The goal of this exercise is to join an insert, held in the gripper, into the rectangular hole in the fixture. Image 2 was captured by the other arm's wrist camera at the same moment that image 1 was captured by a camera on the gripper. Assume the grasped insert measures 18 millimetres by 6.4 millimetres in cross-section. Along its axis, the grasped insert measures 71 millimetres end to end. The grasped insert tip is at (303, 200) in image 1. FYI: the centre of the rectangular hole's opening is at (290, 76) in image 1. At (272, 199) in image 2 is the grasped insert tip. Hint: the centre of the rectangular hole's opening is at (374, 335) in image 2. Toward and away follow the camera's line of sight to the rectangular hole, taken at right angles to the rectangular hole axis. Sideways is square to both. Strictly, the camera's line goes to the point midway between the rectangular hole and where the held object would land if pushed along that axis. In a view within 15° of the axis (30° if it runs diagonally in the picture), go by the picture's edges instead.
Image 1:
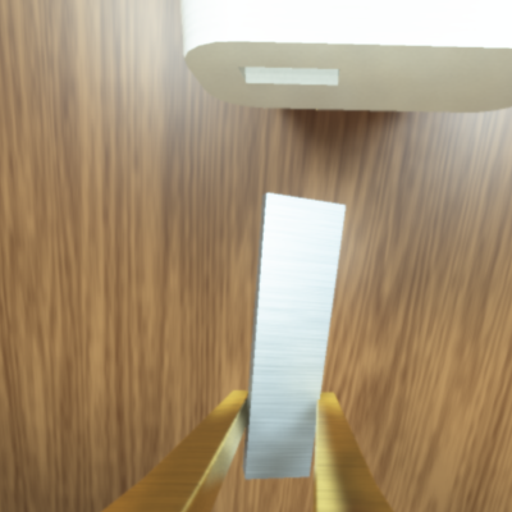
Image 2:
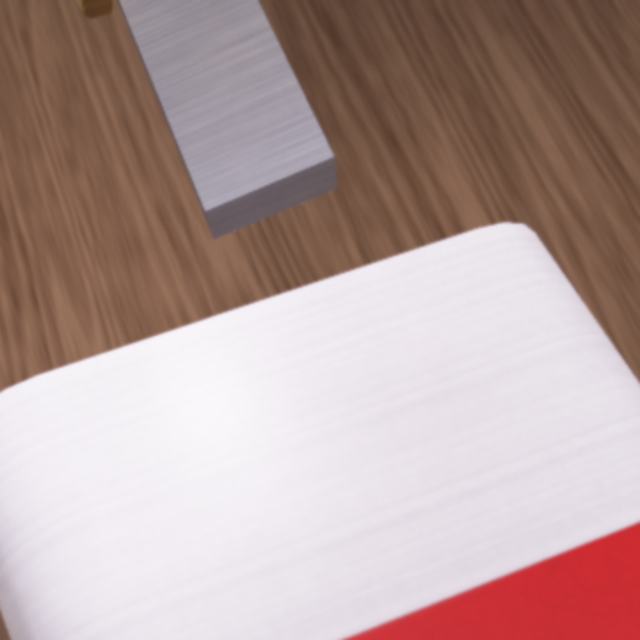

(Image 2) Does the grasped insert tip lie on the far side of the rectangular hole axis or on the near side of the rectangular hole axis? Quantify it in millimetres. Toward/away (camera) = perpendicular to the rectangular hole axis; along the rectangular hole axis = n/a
near side, 2.0 mm

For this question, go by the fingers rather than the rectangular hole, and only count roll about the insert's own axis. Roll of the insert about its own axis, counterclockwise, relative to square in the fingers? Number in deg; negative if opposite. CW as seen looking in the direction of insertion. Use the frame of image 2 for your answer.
-16

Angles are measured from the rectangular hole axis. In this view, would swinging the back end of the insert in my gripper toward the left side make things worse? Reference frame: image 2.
No

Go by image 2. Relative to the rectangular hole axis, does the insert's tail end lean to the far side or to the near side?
far side

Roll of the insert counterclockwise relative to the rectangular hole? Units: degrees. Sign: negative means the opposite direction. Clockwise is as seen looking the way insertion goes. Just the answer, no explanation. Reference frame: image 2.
-16
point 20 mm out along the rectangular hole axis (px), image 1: (290, 179)
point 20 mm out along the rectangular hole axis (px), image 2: (305, 218)
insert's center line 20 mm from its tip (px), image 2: (225, 94)
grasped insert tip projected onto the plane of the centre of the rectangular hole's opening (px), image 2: (353, 340)
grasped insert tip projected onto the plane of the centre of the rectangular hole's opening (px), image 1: (305, 75)

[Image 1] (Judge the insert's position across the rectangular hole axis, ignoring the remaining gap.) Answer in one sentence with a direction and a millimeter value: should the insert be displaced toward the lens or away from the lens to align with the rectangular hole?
It should be displaced 0.8 mm away from the lens.

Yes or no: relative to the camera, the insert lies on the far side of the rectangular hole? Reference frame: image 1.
No
